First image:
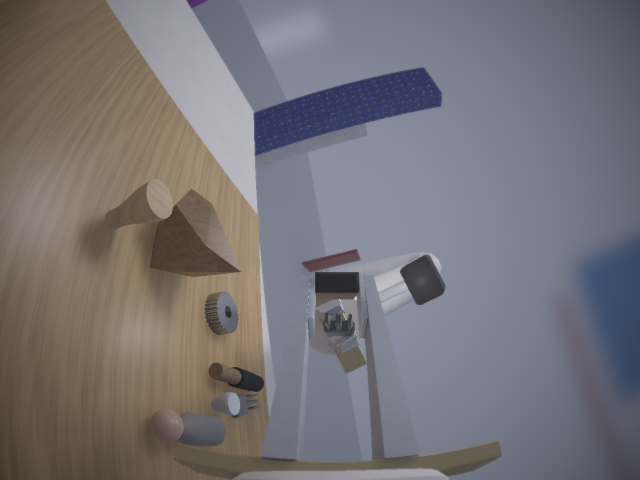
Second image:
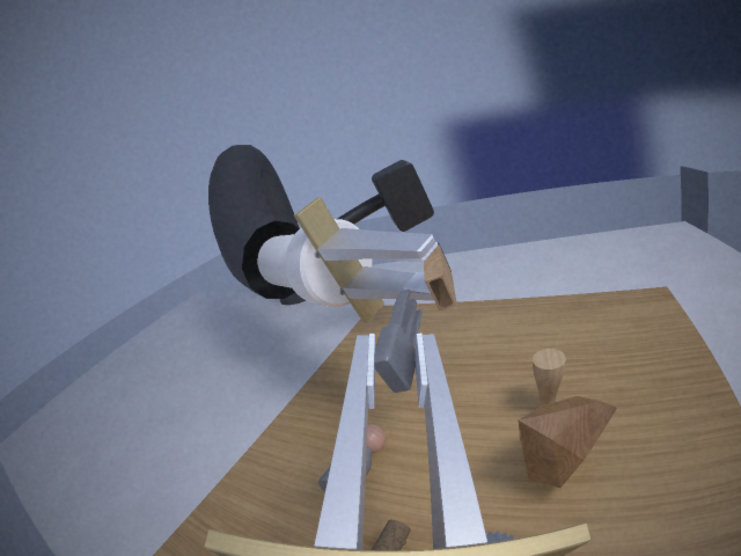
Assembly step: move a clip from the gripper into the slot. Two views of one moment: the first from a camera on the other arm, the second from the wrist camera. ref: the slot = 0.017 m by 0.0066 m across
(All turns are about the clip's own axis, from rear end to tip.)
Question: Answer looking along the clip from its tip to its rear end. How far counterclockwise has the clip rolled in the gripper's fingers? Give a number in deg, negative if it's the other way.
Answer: -29

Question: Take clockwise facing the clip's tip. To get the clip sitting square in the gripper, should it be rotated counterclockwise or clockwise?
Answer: counterclockwise
